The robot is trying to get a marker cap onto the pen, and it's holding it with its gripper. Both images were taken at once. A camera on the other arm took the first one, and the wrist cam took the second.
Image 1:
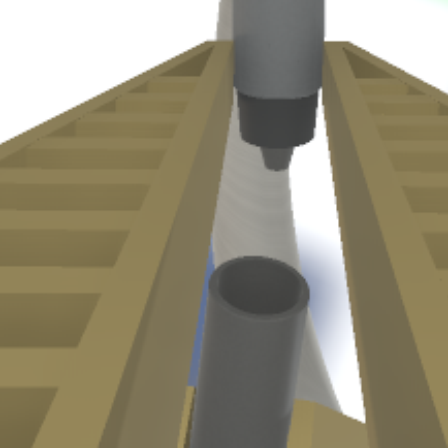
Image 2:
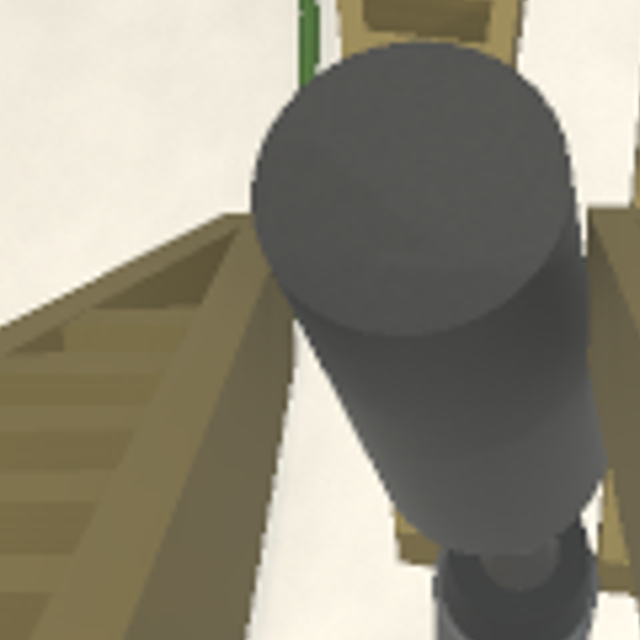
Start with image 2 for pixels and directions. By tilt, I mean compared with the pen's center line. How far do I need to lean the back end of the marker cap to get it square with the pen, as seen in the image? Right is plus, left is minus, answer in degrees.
7°
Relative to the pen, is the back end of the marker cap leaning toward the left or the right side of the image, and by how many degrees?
Toward the left side, 7 degrees
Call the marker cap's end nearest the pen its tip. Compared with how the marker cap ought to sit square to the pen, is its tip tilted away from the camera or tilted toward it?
Away from the camera
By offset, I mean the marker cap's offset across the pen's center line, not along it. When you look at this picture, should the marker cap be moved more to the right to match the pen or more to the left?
right
